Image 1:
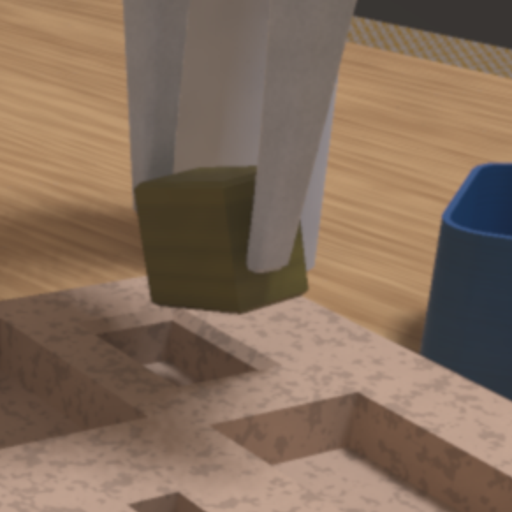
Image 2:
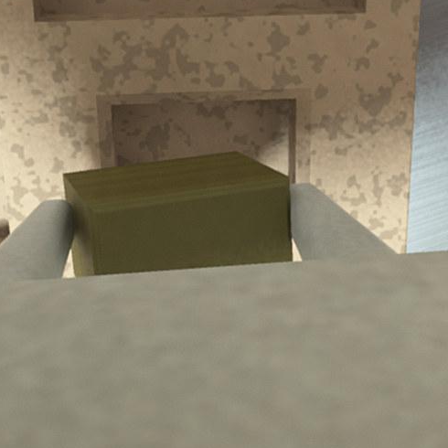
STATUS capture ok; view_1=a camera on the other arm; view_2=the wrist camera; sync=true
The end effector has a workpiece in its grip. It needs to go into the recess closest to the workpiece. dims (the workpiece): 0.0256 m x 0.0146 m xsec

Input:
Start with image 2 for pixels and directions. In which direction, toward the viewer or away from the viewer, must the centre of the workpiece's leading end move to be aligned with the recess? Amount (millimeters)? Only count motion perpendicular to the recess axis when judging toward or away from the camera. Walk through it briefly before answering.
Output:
Image 2: leading end at (154, 209), recess at (206, 160)
Image 1: leading end at (228, 301), recess at (176, 343)
Let g be the gap along the axis, d the offset away from image 2's camera, and s the offset to the right in image 2
s ≈ -8.4 mm
In image 2 it looks 5.6 mm out along the axis: 0.29 g + 0.95 d + 0.11 s = 5.6
In image 1 it looks 7.6 mm out along the axis: 0.93 g + 0.22 d + 0.28 s = 7.6
Solving: g = 9.8 mm, d = 3.9 mm
Final answer: 3.9 mm toward

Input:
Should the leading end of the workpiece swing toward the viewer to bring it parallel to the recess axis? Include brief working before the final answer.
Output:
Leading end at (154, 209)
20 mm back along its center line: (195, 246)
If it were straight, that would be at (154, 264)
The difference has a component of 11.8 px toward the viewer
At about 7.49 px/mm, that's 11.8 / 7.49 = 1.6 mm
Its rear end leans asin(1.6 / 20) = 5° that way, so its leading end points away from the viewer
Final answer: yes

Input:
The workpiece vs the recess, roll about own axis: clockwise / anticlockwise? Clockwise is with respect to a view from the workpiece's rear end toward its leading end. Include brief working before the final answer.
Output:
Across its leading end, its midline runs from (73, 221) to (231, 198)
Matched to the recess, that would run from (73, 219) to (231, 200)
So it's rolled about 2° anticlockwise
Final answer: anticlockwise

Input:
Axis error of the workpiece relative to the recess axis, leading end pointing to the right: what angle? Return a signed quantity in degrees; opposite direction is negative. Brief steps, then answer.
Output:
Leading end at (154, 209)
20 mm back along its center line: (195, 246)
If it were straight, that would be at (154, 264)
The difference has a component of 42.2 px to the right
At about 8.14 px/mm, that's 42.2 / 8.14 = 5.2 mm
Its rear end leans asin(5.2 / 20) = 15° that way, so its leading end points to the left
Final answer: -15

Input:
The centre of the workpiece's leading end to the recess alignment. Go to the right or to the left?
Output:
right
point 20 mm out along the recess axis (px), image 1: (185, 232)
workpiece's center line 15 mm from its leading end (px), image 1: (216, 213)
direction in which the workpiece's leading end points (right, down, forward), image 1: [0.18, 0.92, 0.35]
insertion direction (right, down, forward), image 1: [-0.03, 0.86, 0.52]
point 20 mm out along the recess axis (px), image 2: (214, 202)
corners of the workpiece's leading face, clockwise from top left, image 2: (68, 177), (228, 156), (233, 238), (78, 264)
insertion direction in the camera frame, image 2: [-0.08, -0.32, 0.94]
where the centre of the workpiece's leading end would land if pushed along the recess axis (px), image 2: (155, 188)
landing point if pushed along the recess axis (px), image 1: (223, 355)

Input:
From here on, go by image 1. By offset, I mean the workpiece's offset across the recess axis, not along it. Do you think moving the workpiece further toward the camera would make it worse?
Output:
Yes

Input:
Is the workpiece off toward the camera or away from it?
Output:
toward
